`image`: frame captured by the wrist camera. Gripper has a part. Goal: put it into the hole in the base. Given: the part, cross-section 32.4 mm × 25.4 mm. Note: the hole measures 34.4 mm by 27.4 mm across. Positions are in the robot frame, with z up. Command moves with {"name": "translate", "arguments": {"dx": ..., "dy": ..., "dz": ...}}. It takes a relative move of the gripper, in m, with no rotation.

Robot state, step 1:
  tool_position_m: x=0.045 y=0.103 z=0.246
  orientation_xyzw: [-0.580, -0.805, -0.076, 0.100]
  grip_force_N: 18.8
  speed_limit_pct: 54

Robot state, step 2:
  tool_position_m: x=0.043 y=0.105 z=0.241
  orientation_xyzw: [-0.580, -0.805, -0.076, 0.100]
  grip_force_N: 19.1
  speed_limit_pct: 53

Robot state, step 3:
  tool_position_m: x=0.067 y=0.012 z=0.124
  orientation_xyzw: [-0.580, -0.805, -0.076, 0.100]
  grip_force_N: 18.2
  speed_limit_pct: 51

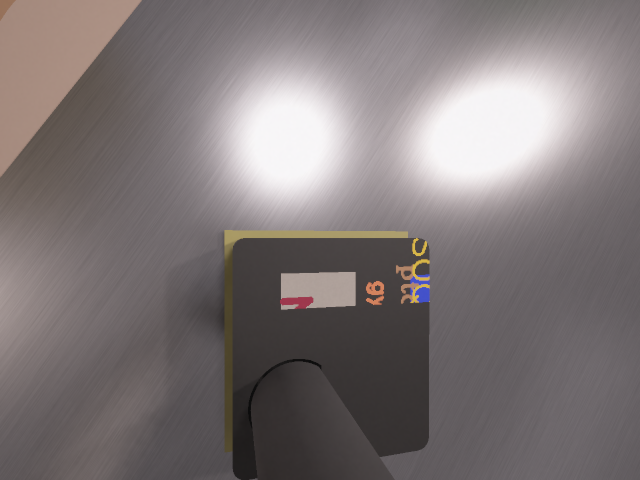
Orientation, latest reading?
[-0.580, -0.805, -0.076, 0.100]
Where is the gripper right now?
x=0.067 y=0.012 z=0.124
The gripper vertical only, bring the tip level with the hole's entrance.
{"name": "translate", "arguments": {"dx": 0.000, "dy": 0.000, "dz": 0.000}}
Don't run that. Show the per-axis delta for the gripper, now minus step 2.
x=0.024 y=-0.093 z=-0.117
